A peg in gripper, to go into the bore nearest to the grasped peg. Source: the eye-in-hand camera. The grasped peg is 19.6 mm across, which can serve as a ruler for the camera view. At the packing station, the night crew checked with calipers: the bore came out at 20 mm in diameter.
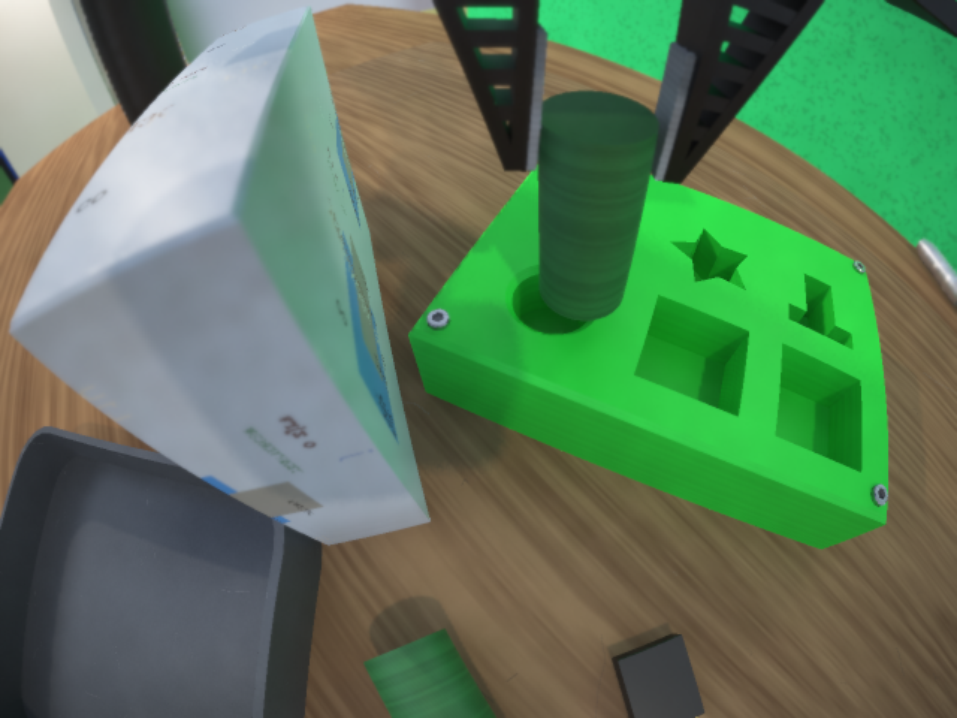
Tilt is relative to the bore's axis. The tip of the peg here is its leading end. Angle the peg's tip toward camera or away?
toward
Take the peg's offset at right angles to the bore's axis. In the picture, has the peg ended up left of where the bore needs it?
No
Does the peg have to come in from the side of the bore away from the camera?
No
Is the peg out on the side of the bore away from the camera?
No
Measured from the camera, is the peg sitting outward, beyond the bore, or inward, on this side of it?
Inward
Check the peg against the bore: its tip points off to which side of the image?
Right
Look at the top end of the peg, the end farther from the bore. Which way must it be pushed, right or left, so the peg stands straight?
Right
